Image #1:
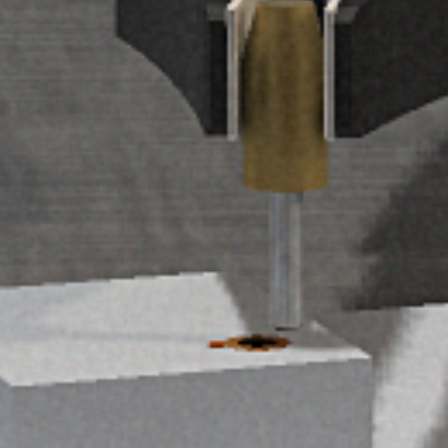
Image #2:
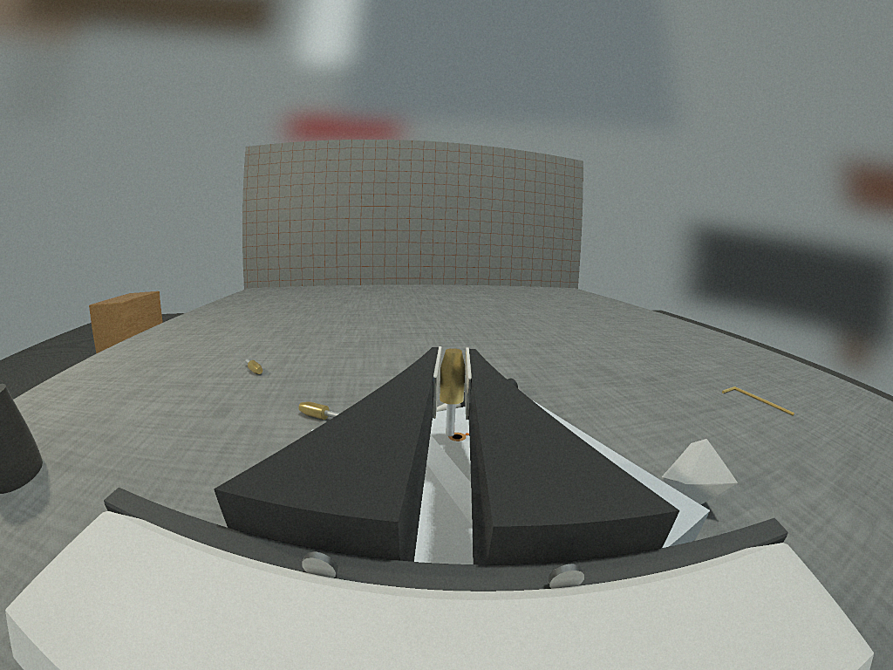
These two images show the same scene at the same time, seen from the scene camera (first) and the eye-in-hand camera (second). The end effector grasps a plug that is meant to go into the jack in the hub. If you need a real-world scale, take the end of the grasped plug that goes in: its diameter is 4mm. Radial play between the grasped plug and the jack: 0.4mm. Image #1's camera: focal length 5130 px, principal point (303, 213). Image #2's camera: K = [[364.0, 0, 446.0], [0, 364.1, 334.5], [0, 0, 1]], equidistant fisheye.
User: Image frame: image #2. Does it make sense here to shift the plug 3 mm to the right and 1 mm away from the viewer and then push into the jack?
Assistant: Yes. It's already straight, so go ahead.
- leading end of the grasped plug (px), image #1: (286, 329)
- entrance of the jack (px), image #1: (257, 343)
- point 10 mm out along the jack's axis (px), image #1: (257, 262)
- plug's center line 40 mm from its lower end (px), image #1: (285, 3)
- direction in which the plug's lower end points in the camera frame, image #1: [0.00, 0.98, 0.21]
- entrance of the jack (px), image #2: (457, 436)
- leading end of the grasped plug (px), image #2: (449, 434)
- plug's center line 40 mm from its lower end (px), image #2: (453, 351)
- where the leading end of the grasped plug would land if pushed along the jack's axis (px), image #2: (449, 437)
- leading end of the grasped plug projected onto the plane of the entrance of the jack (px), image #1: (286, 341)

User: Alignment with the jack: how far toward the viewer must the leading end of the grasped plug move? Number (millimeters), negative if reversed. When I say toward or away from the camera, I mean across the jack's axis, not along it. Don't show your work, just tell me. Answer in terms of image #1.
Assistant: 1
